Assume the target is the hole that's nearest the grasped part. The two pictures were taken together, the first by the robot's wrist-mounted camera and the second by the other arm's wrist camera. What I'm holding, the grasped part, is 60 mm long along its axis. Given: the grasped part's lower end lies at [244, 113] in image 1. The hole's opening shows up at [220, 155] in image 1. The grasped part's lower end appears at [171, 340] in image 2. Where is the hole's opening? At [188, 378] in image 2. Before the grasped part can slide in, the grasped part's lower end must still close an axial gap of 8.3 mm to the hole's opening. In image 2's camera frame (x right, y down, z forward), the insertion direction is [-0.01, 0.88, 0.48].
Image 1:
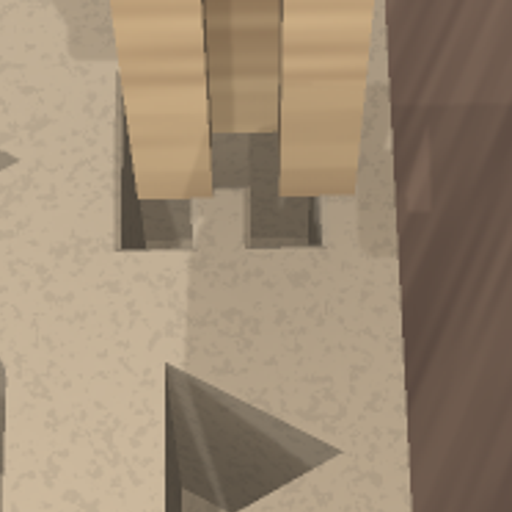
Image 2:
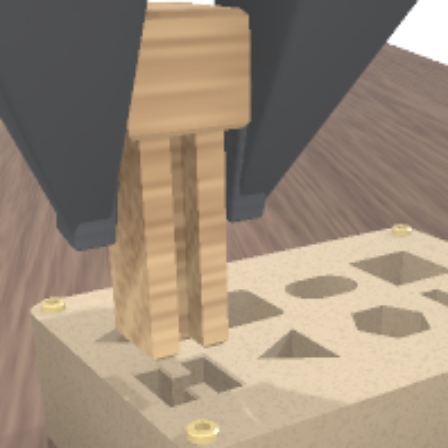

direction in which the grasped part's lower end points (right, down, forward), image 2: [-0.01, 0.88, 0.48]
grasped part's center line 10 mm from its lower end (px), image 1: [242, 23]
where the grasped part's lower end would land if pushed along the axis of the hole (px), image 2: [174, 377]
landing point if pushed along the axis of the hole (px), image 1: [245, 177]
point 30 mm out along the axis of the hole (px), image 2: [181, 234]
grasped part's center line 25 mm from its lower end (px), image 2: [165, 215]
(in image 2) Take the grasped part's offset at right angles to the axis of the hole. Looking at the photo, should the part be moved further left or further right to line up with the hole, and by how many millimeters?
Further right, 2.8 mm
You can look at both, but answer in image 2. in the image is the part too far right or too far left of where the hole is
too far left
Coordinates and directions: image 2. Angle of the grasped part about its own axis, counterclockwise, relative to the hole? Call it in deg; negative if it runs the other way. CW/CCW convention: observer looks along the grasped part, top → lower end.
0
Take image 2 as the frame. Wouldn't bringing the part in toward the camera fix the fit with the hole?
Yes
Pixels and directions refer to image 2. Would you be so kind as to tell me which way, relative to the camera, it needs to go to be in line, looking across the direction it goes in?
Toward the camera
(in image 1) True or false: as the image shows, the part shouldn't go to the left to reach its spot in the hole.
False
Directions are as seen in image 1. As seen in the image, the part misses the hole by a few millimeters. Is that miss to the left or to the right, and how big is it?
To the right, 2.1 mm
